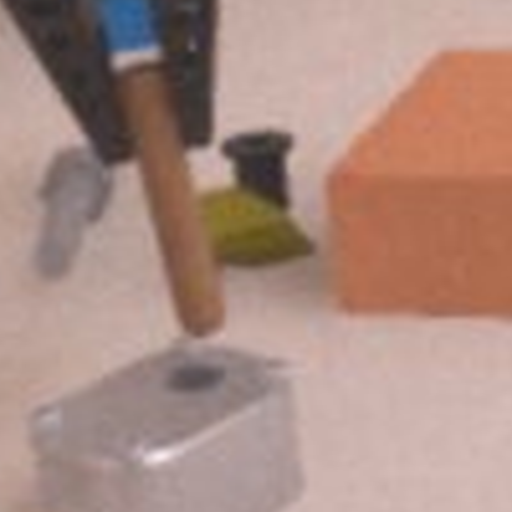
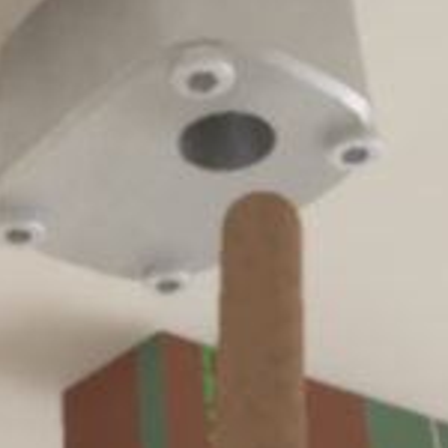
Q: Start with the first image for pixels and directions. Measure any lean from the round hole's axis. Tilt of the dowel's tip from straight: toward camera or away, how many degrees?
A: Toward, 2°
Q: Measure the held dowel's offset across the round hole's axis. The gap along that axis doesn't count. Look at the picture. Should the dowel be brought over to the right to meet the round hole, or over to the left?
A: left
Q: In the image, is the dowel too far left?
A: No
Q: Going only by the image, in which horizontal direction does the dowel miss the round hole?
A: Rightward
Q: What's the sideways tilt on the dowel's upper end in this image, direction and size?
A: Left, 6°
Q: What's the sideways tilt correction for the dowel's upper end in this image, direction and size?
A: Right, 6°
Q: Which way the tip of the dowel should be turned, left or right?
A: It should be turned to the left.
